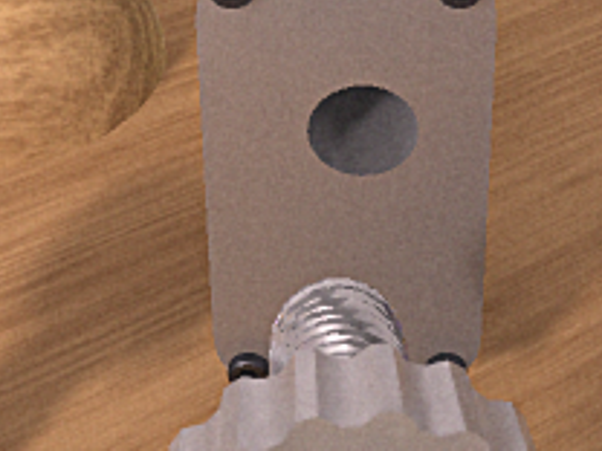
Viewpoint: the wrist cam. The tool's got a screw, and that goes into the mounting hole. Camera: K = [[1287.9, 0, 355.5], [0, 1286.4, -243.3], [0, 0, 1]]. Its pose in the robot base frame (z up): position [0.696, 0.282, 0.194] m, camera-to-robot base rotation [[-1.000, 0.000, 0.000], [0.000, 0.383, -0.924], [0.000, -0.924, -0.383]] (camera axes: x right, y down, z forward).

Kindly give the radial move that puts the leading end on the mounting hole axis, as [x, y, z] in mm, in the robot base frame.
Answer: [-3.3, 0.0, -3.4]

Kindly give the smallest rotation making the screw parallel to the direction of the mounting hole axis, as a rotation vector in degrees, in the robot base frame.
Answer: [-21, 0, -3]

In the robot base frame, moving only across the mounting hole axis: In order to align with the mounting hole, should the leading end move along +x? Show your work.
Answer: Move right ≈ 3.3 mm, along [-1.00, 0.00, 0.00]
Move to the far side ≈ 3.4 mm, along [0.00, 0.00, -1.00]
x: 3.3 × -1.0 + 3.4 × 0.0 = -3.3 mm
Answer: no

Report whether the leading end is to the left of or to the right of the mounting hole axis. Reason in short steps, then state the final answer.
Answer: Leading end at (336, 341), mounting hole at (363, 131)
Gap along the axis ≈ 42.1 mm
Pushed straight in, it lands at (340, 112)
Its miss has a component of 22.5 px left
Scale that way ≈ 6.76 px/mm
Offset = 22.5 / 6.76 = 3.3 mm
Answer: left

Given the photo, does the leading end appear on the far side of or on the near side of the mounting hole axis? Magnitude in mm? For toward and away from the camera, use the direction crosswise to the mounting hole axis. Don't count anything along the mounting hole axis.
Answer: near side, 3.4 mm

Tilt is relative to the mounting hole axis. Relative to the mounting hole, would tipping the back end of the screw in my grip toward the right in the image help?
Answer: No

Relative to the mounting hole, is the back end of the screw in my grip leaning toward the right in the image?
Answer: Yes

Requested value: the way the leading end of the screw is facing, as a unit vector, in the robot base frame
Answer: [0.06, -0.93, -0.36]

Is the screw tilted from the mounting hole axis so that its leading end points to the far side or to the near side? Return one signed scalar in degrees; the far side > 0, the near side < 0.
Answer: 21

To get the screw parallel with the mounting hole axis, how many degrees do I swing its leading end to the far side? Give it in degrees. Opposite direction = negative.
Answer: -21

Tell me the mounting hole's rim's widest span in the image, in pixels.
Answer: 111 px

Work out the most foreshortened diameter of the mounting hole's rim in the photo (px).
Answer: 90 px

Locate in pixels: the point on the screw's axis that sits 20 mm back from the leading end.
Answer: (344, 435)

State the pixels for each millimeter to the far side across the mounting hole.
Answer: 5.5

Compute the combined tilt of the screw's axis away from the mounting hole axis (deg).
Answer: 21°
